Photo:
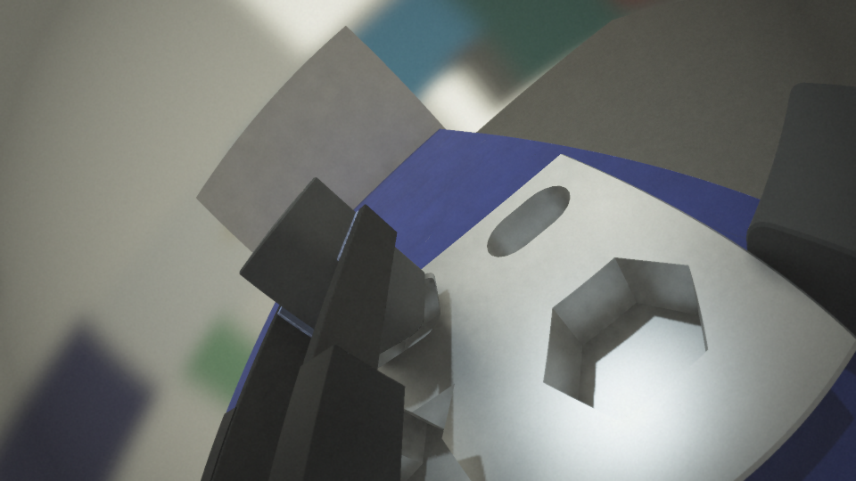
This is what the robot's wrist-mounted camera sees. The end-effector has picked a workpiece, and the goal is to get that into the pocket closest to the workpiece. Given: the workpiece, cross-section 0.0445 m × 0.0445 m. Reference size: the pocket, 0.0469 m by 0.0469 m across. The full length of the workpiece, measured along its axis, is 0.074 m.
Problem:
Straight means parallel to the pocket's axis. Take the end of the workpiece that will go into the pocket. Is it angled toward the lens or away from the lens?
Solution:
Away from the lens
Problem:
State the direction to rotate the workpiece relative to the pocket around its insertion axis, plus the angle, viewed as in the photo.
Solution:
counterclockwise, 8°
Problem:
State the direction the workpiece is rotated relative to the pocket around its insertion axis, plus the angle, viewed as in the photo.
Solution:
clockwise, 8°
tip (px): (393, 315)
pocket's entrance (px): (400, 319)
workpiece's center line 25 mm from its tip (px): (356, 287)
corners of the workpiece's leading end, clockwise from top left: (371, 305), (425, 267), (424, 328), (361, 364)
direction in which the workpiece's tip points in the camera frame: [0.67, 0.62, 0.40]
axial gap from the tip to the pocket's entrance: 5 mm
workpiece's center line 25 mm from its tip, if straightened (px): (357, 285)
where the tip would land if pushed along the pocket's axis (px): (400, 321)
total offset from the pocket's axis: 2 mm
